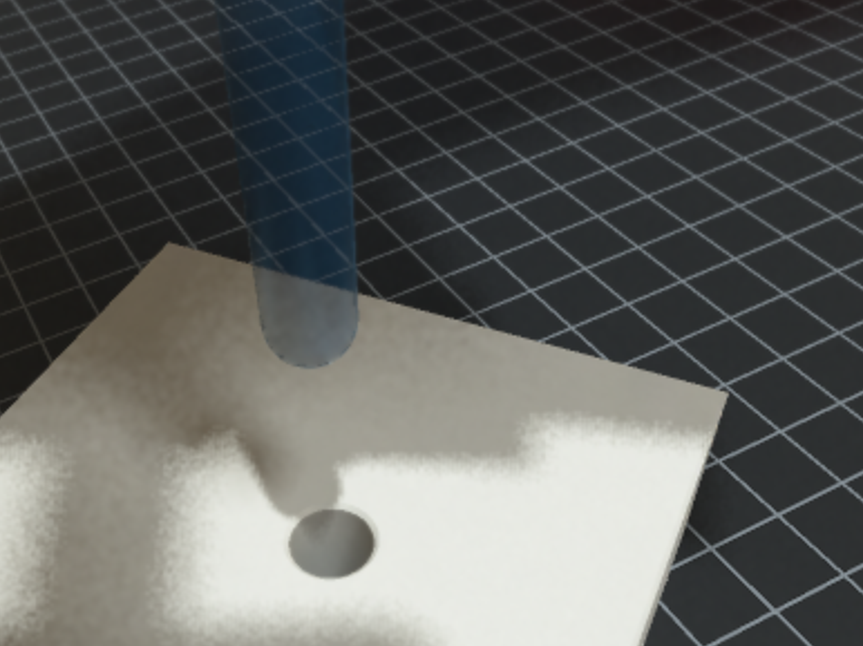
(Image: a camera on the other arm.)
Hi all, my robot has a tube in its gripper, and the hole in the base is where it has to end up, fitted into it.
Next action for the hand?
It's lined up and straight, so slide it straight in.
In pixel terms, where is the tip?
(312, 354)
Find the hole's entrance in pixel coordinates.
(331, 539)
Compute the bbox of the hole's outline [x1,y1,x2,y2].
[288, 506, 374, 575]
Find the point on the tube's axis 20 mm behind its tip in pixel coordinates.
(294, 162)
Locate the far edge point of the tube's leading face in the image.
(311, 340)
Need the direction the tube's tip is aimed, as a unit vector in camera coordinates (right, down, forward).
[0.10, 0.68, 0.72]
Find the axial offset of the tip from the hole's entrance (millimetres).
28
